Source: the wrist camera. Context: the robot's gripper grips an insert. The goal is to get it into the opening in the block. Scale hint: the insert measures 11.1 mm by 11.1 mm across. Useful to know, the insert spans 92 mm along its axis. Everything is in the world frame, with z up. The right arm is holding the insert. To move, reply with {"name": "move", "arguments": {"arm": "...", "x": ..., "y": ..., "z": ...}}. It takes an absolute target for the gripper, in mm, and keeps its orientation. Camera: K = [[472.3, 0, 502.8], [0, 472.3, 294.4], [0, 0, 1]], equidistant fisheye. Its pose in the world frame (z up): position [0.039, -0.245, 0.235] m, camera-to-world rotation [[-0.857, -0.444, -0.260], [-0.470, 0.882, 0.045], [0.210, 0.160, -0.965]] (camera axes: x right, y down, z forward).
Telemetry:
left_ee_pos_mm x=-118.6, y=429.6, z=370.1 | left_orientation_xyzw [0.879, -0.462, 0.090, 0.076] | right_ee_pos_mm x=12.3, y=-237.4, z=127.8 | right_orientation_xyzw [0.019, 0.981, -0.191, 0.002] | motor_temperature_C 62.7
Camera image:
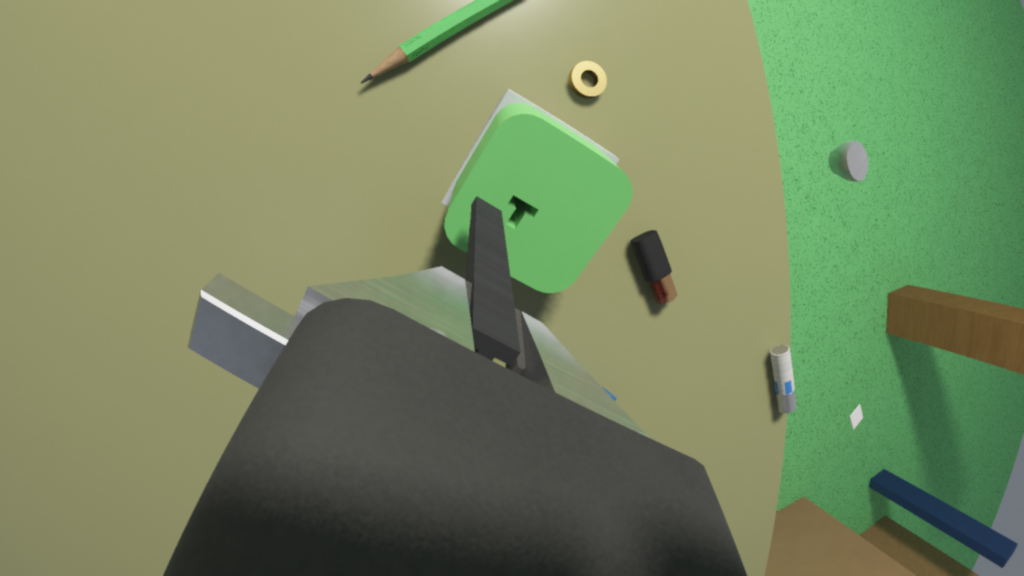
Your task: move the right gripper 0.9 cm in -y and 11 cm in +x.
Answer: {"name": "move", "arguments": {"arm": "right", "x": 122.3, "y": -246.4, "z": 127.8}}
